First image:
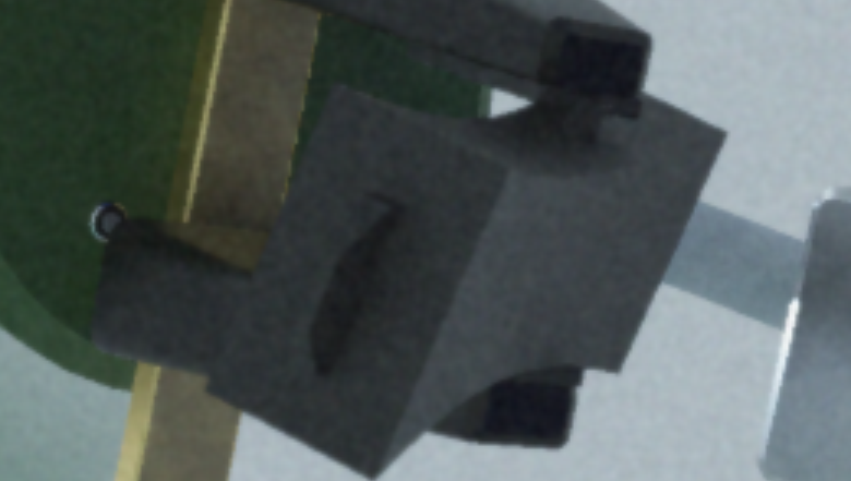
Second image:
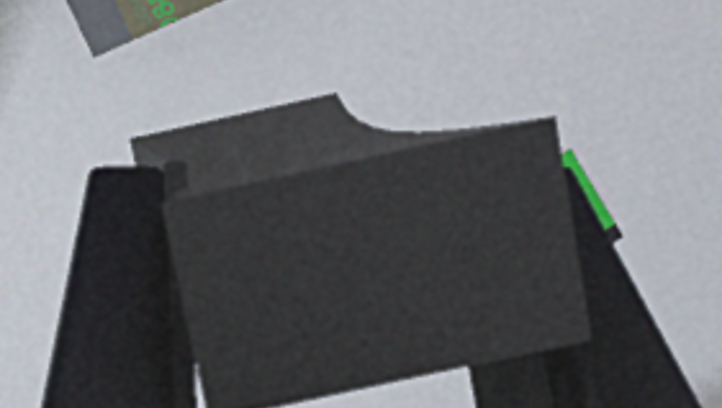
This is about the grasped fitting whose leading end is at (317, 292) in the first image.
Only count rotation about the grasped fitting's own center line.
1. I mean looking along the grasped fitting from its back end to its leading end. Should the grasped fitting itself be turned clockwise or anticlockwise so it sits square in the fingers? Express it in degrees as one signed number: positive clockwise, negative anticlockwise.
12
